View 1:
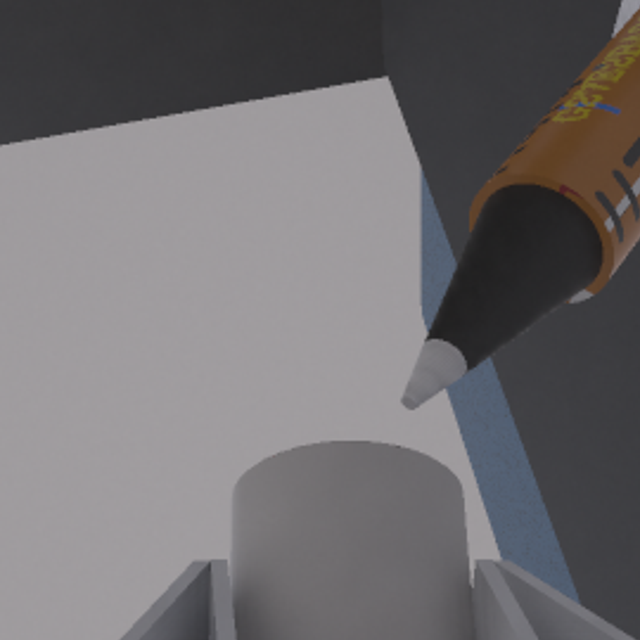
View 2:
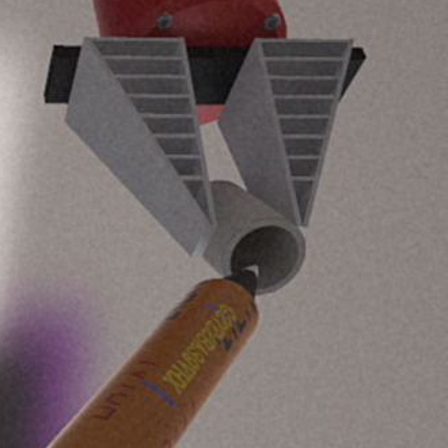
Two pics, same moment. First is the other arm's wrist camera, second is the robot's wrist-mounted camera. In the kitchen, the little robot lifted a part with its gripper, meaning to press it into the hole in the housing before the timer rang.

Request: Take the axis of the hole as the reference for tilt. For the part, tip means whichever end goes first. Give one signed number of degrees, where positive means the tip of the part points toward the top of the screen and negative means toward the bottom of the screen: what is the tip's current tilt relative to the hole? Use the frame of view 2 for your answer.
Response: 5
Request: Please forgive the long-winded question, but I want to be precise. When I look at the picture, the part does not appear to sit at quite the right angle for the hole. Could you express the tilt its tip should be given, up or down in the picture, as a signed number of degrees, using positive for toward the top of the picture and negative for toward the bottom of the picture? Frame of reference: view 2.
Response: -5°
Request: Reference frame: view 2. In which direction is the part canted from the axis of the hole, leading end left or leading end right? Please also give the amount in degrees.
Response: 34° right
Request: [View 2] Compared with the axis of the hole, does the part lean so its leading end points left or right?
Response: Right
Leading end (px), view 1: (408, 403)
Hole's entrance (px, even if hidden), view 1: (346, 496)
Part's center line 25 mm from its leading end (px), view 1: (521, 263)
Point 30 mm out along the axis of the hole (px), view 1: (339, 255)
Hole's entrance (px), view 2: (263, 258)
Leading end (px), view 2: (254, 268)
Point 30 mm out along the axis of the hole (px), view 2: (311, 298)
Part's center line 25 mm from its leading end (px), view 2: (224, 306)
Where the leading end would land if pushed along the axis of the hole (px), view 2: (240, 255)
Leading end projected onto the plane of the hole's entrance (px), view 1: (414, 496)
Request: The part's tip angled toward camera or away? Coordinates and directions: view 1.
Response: toward
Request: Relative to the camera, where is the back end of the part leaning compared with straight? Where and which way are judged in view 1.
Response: Away from the camera
